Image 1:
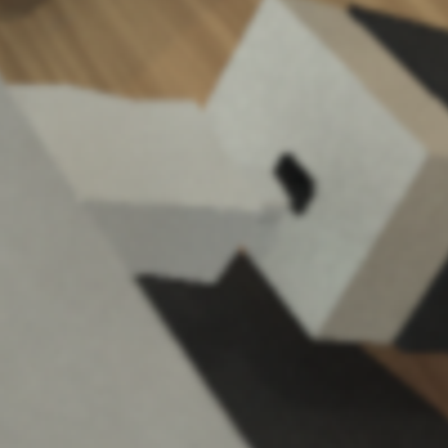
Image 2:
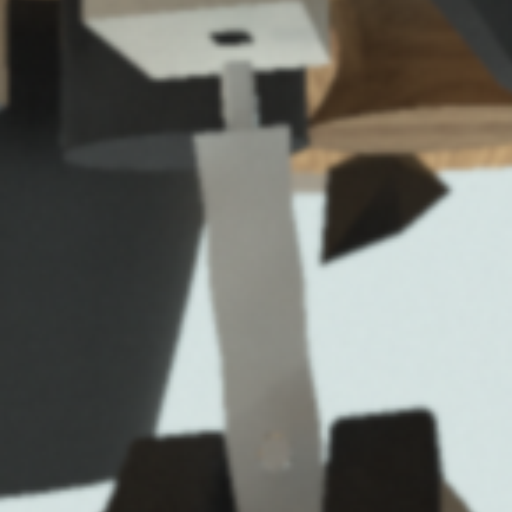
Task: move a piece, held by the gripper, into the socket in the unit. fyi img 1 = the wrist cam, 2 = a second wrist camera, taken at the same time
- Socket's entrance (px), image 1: (292, 183)
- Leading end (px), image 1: (270, 195)
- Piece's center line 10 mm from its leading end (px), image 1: (159, 187)
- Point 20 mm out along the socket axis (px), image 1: (68, 146)
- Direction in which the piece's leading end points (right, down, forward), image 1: [0.84, 0.18, 0.52]
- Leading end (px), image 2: (236, 67)
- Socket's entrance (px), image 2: (231, 38)
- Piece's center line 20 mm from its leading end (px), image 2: (262, 325)
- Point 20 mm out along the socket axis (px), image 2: (243, 292)
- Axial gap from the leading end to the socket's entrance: 2.6 mm
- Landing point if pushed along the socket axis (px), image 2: (235, 34)
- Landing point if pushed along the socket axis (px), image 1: (297, 199)
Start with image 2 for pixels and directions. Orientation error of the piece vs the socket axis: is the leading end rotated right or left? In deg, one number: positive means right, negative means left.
-2.9
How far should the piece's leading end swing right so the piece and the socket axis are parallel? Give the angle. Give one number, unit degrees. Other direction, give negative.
2.9
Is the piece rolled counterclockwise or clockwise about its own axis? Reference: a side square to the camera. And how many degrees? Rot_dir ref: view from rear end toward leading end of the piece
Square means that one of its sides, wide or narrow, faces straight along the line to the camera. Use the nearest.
Hard to tell from this view: somewhere between 11.0 degrees clockwise and 19.0 degrees counterclockwise. I'd look again from closer, or from another side.
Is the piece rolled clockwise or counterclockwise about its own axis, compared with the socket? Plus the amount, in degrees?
7.9 degrees clockwise
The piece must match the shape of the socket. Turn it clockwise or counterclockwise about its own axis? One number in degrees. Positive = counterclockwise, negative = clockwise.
7.9
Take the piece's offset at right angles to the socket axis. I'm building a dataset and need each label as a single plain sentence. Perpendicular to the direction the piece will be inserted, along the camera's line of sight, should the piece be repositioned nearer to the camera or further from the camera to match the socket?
It should be repositioned further from the camera.
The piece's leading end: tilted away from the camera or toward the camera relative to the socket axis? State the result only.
Away
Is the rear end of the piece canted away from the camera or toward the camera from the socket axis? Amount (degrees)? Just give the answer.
2.3 degrees toward
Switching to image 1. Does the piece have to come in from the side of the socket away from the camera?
No
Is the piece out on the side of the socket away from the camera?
No
